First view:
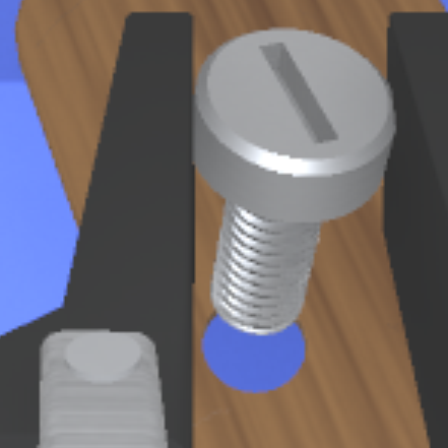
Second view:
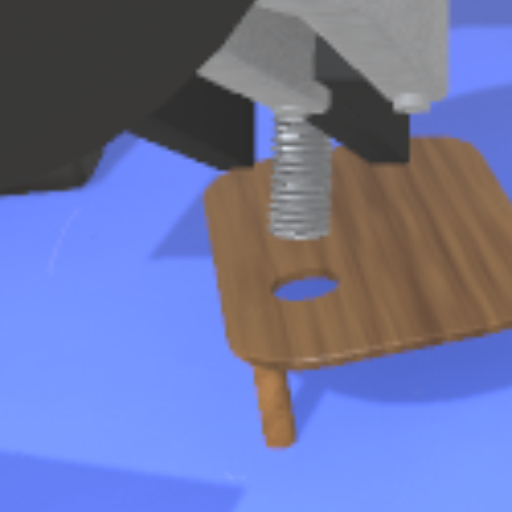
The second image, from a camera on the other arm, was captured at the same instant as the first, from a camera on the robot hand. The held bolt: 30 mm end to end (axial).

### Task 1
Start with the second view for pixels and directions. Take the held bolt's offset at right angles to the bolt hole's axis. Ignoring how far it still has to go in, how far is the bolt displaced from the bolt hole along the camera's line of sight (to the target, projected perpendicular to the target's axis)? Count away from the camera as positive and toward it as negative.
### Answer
+1 mm
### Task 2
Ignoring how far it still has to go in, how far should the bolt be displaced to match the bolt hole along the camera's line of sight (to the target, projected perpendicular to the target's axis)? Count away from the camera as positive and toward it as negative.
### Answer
-1 mm
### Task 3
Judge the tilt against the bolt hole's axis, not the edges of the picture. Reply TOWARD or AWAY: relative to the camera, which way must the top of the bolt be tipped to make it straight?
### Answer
TOWARD
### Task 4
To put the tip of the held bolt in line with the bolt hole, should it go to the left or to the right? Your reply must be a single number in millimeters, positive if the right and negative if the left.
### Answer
0
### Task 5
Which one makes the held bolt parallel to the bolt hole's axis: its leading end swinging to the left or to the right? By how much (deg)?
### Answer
10 degrees right
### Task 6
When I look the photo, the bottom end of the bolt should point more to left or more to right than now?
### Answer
right
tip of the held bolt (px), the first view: (255, 297)
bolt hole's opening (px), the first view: (254, 342)
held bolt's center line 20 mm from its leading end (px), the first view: (282, 166)
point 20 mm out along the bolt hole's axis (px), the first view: (258, 253)
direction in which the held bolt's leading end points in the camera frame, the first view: [-0.09, 0.80, 0.59]
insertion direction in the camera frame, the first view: [0.04, 0.66, 0.75]
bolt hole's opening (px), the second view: (305, 284)
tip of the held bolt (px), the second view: (299, 232)
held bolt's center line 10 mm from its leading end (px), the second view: (301, 173)
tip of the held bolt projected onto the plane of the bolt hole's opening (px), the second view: (306, 282)
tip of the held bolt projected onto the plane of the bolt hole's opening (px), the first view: (254, 336)
